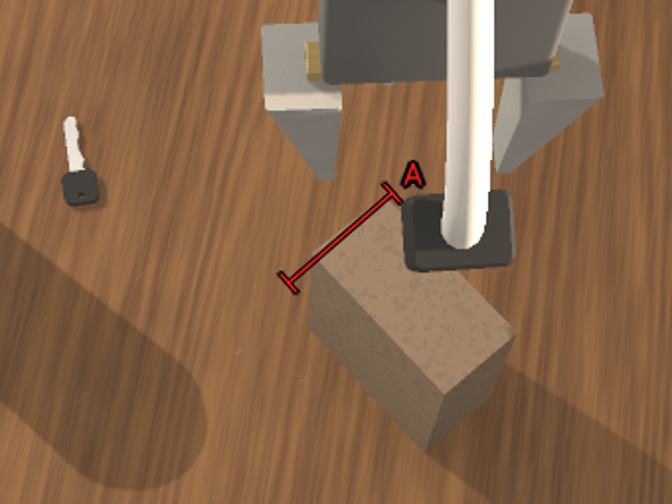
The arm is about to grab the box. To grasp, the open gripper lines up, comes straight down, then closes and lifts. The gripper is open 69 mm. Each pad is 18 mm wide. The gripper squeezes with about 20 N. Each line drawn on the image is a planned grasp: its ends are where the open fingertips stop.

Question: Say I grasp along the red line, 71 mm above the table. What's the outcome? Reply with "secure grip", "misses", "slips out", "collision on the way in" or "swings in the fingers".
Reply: secure grip
